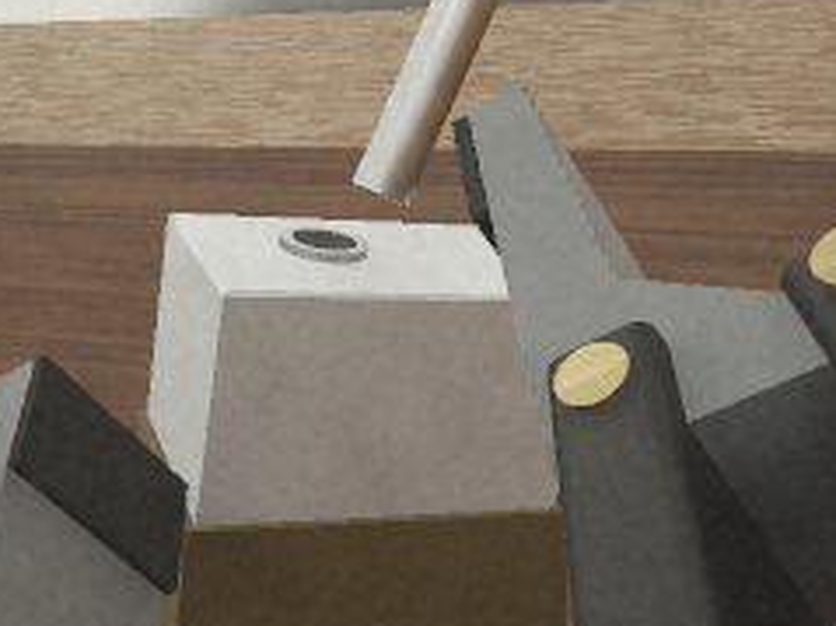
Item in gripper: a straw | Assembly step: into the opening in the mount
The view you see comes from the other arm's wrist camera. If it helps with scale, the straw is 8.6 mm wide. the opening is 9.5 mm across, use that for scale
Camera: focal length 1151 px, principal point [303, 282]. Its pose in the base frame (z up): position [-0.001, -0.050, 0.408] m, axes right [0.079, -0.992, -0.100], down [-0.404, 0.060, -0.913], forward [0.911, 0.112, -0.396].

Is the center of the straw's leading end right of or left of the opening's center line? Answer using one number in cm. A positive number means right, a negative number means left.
0.7
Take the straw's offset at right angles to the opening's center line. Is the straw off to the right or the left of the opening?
It's off to the right.
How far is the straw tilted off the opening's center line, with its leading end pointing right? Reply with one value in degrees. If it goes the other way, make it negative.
-15
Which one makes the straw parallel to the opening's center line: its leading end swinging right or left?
right
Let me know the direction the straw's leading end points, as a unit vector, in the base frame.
[-0.32, 0.46, -0.82]
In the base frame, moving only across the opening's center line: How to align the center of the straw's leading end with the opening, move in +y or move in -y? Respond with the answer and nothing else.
+y
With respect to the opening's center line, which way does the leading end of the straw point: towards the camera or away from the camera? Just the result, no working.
towards
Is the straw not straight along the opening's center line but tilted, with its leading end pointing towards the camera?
yes
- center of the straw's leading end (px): [379, 194]
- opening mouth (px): [324, 239]
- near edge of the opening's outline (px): [322, 249]
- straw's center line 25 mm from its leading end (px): [452, 29]
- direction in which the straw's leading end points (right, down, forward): [-0.40, 0.91, 0.08]
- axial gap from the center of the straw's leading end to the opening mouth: 0.7 cm
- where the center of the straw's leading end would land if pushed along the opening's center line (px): [371, 242]
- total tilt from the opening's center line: 21°
